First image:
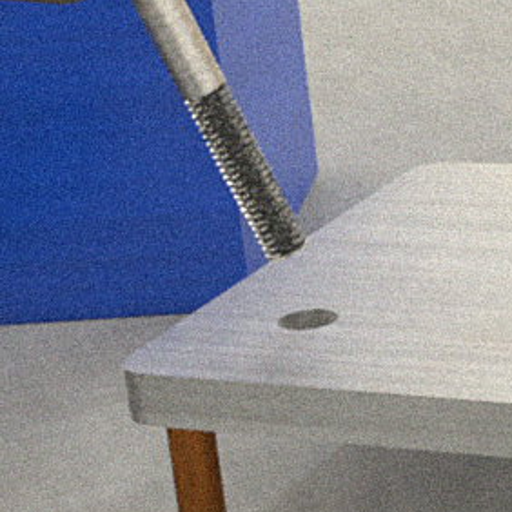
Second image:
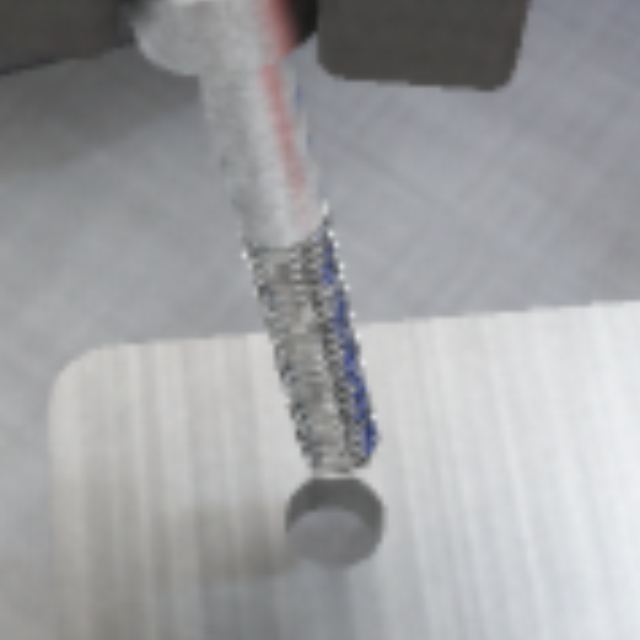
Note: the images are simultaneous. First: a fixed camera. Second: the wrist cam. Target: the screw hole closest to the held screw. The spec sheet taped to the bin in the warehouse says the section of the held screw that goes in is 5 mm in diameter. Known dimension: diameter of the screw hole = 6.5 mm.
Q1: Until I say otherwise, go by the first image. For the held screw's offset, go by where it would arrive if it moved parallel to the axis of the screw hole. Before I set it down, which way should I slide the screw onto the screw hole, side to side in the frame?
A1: Right
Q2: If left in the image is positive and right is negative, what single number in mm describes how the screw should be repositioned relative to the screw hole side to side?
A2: -1.2 mm
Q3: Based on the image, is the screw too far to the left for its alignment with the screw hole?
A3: Yes
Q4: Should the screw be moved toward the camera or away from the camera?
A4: toward the camera
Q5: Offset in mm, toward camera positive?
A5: -0.9 mm
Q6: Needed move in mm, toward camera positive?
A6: 0.9 mm
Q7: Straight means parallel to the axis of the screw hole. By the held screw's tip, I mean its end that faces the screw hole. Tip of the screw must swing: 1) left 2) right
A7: 1
